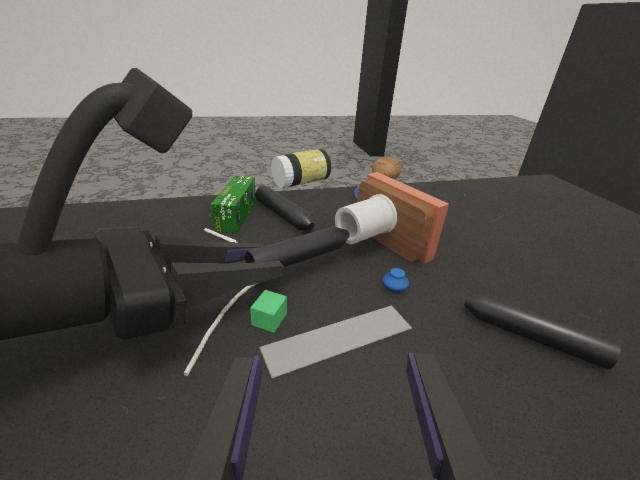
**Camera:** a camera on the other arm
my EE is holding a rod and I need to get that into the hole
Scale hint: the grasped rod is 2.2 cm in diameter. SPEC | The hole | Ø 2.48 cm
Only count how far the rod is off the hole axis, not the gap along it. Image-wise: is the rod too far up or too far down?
Too far down
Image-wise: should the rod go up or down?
Up
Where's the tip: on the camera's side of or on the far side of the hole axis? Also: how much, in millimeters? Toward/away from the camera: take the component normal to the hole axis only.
far side, 5 mm
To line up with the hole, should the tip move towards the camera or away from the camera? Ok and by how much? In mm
towards, 5 mm
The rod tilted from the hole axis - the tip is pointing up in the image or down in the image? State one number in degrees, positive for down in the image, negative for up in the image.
+2
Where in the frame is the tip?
(346, 234)
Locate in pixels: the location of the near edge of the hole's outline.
(354, 223)
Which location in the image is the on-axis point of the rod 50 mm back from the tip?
(302, 247)
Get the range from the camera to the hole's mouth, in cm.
32.9 cm
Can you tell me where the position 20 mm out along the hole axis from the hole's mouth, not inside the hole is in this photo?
(330, 231)
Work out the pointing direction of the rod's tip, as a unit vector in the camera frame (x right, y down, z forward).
[0.81, -0.25, 0.53]
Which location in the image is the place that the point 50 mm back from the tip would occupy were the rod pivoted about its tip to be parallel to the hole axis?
(304, 249)
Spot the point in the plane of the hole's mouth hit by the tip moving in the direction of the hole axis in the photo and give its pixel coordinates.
(346, 234)
